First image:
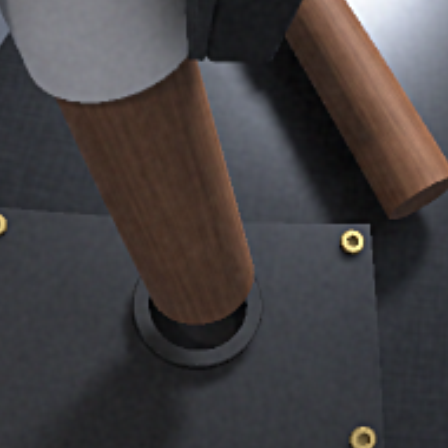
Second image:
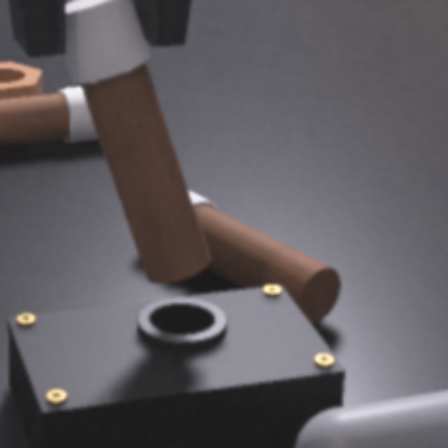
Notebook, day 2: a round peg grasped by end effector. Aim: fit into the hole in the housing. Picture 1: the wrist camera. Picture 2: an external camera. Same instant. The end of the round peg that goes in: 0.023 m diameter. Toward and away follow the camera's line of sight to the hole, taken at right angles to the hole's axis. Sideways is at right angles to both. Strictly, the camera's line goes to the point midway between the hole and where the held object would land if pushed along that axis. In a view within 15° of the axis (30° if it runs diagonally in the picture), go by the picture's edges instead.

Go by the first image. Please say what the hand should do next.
Tilt the round peg's upper end 19° to the right and 7° nearer to the camera, pivoting on its tip. Move the round peg 1.5 mm to the right. Then slide it straight in.
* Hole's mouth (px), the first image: (198, 303)
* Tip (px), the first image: (200, 277)
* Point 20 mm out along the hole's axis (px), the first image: (207, 279)
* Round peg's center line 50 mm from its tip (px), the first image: (146, 133)
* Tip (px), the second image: (179, 268)
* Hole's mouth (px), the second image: (182, 318)
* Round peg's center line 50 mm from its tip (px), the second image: (133, 133)
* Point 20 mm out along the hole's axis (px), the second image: (183, 266)
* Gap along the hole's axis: 19.0 mm
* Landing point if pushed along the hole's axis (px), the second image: (177, 318)
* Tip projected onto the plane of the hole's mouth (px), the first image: (192, 300)
